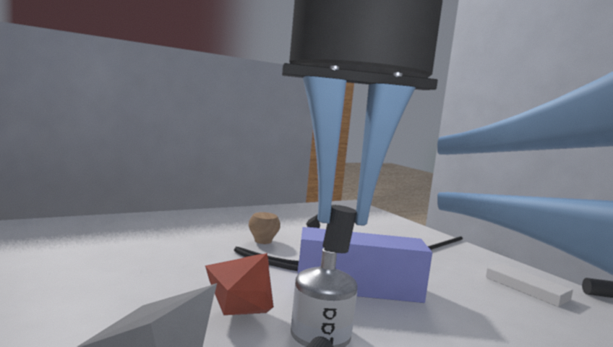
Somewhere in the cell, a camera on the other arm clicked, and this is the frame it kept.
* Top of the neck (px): [329, 250]
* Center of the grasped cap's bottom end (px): [335, 248]
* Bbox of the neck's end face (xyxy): [322, 247, 337, 252]
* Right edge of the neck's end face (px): [337, 250]
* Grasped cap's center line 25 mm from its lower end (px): [343, 209]
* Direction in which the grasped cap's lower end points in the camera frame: [-0.19, 0.97, 0.15]
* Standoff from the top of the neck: 11.3 mm
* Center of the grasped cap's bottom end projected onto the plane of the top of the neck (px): [333, 266]
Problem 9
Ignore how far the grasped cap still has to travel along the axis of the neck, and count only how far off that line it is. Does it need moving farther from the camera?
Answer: Yes.
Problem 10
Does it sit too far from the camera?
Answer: No.
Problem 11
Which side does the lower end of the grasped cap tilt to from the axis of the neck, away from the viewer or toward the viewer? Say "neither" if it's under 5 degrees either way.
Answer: neither
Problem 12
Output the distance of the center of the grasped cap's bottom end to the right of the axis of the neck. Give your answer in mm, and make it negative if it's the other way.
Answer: 3.4
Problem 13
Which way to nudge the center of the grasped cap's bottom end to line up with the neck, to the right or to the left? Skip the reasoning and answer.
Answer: Left
